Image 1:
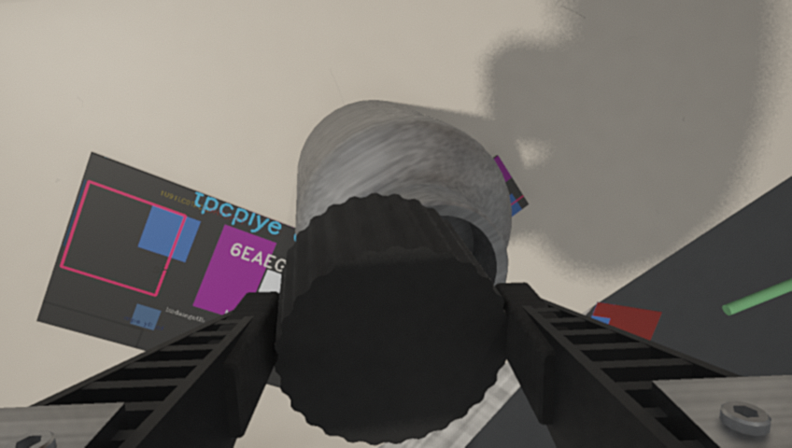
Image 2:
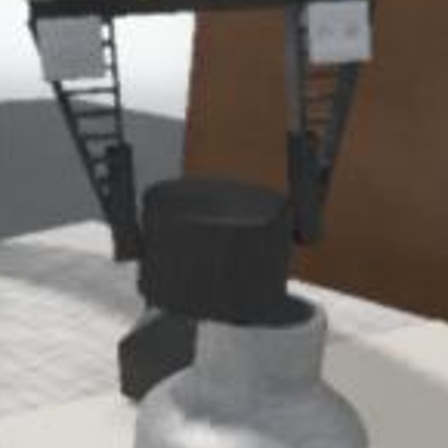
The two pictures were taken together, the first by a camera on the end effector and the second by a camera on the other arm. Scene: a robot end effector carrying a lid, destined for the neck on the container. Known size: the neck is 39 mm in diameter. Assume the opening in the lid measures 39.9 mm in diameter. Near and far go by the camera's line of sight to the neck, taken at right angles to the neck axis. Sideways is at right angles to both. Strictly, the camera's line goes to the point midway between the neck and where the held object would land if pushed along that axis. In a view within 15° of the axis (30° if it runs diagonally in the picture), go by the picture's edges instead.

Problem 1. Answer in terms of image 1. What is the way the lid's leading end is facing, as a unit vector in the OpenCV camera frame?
[-0.17, -0.38, 0.91]
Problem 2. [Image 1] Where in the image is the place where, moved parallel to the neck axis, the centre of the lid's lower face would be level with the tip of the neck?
(374, 275)
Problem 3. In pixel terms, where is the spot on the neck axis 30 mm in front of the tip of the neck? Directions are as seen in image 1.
(476, 334)
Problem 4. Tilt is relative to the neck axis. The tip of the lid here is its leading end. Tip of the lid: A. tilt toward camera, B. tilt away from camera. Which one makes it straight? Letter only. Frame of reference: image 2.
A
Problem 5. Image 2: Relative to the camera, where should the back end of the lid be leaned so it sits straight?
Away from the camera
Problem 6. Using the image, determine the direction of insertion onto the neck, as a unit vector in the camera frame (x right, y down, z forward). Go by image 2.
[-0.09, 0.98, 0.18]
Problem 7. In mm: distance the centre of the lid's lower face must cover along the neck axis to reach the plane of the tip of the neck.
3.8 mm
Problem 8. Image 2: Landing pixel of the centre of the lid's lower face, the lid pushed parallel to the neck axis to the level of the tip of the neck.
(210, 302)
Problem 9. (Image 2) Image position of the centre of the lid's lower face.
(211, 290)
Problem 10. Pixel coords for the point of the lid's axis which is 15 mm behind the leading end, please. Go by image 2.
(216, 243)
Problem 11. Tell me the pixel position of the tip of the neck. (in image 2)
(264, 306)
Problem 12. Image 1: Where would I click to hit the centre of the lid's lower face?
(376, 281)
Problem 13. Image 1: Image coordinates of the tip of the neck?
(437, 275)
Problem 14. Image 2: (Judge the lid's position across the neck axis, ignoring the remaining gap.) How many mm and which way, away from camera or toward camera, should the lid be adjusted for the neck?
0.8 mm away from the camera.
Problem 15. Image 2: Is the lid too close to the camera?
Yes.
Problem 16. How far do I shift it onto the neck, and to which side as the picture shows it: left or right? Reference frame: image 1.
14.3 mm to the right
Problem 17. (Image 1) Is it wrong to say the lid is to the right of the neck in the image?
Yes
